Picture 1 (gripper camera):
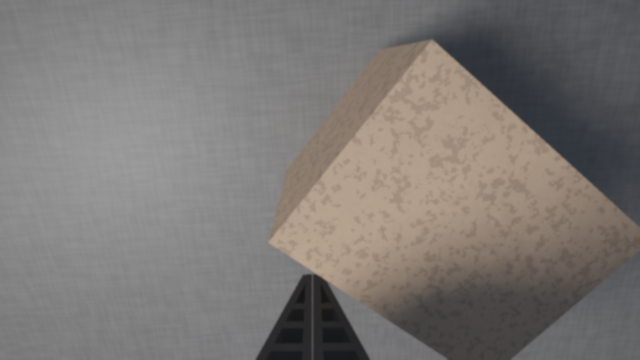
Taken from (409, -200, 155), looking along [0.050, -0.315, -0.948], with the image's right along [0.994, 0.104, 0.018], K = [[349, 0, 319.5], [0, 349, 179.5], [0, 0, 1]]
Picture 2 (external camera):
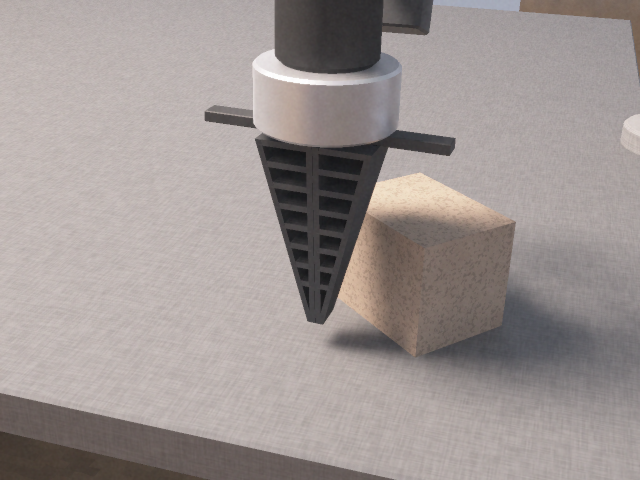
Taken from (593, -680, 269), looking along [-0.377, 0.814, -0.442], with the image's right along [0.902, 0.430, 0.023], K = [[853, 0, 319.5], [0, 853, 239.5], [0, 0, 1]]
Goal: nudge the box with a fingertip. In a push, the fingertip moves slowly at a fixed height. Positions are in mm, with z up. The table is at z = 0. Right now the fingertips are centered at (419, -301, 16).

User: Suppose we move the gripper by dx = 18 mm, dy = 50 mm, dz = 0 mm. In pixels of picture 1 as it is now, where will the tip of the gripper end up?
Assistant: (366, 196)

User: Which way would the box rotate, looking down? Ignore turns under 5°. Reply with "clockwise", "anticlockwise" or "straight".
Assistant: clockwise
